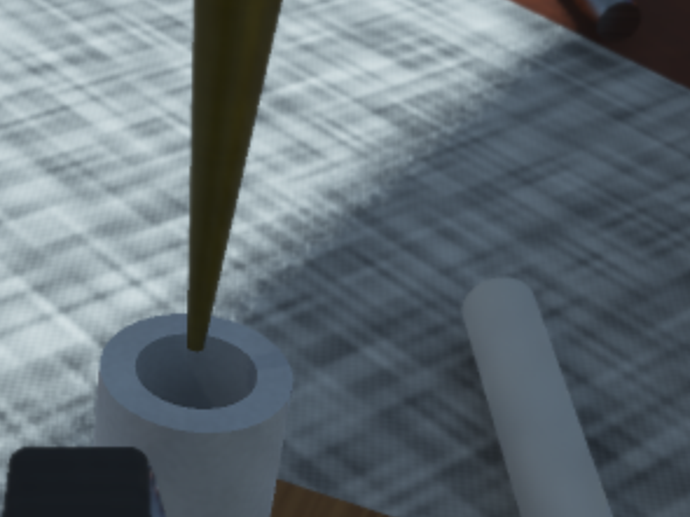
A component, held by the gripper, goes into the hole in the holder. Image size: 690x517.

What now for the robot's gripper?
It's lined up and straight, so push it straight in.
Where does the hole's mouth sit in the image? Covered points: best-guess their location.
(196, 370)
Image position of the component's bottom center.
(195, 346)
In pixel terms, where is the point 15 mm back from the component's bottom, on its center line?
(214, 189)
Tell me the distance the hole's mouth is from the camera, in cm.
13.4 cm
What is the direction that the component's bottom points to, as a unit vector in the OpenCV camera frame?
[-0.07, 0.80, 0.59]
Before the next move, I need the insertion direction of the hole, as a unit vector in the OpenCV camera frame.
[-0.07, 0.80, 0.60]
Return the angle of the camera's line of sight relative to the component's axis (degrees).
54
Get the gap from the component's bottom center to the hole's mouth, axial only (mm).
3.1
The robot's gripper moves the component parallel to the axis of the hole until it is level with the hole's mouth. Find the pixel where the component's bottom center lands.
(191, 376)
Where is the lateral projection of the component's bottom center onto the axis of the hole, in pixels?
(200, 340)
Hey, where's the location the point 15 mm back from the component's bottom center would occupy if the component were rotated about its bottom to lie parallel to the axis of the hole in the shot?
(215, 189)
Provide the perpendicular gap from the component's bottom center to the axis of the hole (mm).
0.9
